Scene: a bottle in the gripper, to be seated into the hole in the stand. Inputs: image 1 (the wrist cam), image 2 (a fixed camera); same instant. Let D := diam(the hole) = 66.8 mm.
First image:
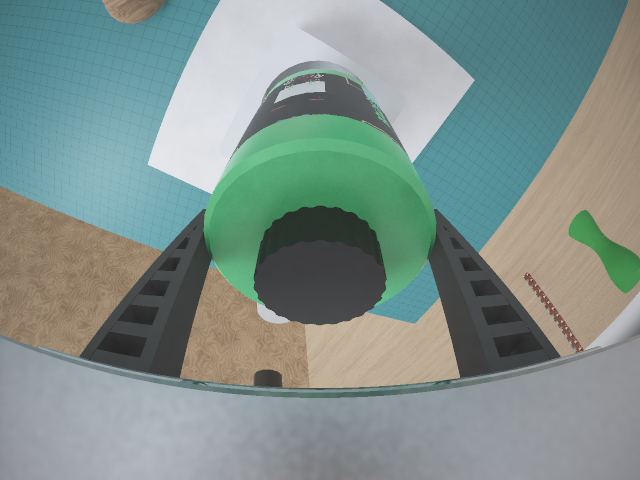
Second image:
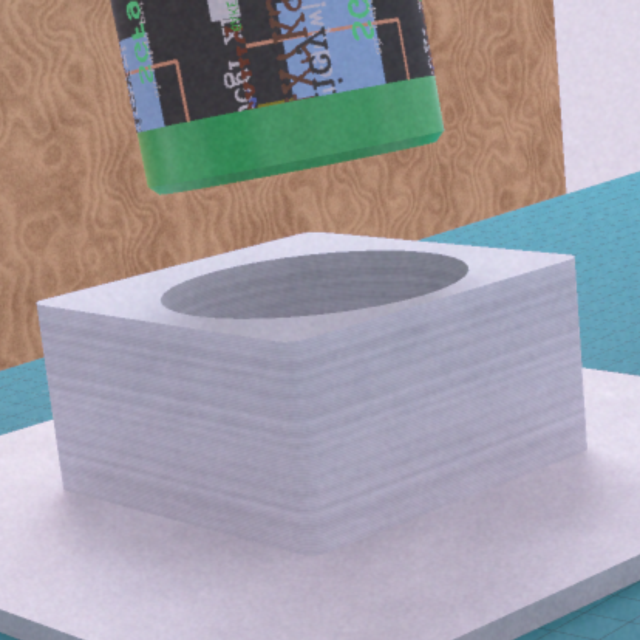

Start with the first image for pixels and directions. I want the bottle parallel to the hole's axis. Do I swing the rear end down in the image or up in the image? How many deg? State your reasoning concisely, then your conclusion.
Leading end at [319, 129]
50 mm back along its center line: [319, 178]
If it were straight, that would be at [332, 163]
The difference has a component of 14.3 px down in the image
At about 2.52 px/mm, that's 14.3 / 2.52 = 5.7 mm
Its rear end leans asin(5.7 / 50) = 7° that way, so its leading end points up in the image
=> Up, 7°
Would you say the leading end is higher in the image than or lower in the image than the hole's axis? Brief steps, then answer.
Leading end at [319, 129], hole at [317, 116]
Gap along the axis ≈ 24.7 mm
Pushed straight in, it lands at [316, 118]
Its miss has a component of 2.0 px down in the image
Scale that way ≈ 1.64 px/mm
Offset = 2.0 / 1.64 = 1.2 mm
=> Lower
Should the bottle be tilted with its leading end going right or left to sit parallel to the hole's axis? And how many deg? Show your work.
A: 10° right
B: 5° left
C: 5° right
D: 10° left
Leading end at [319, 129]
50 mm back along its center line: [319, 178]
If it were straight, that would be at [332, 163]
The difference has a component of 12.0 px left
At about 2.74 px/mm, that's 12.0 / 2.74 = 4.4 mm
Its rear end leans asin(4.4 / 50) = 5° that way, so its leading end points right
=> B
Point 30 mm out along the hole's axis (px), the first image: [322, 129]
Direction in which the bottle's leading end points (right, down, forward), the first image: [0.00, -0.67, 0.74]
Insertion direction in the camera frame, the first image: [-0.09, -0.58, 0.81]
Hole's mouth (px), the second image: [314, 282]
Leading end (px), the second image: [297, 167]
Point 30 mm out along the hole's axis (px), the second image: [299, 143]
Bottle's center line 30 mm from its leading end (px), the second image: [270, 25]
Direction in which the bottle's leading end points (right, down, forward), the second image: [0.19, 0.97, 0.16]
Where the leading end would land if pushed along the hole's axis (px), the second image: [309, 282]
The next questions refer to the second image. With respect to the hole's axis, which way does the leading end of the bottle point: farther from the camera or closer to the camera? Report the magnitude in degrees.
Closer, 7°
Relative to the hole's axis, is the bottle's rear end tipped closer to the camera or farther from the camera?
Farther
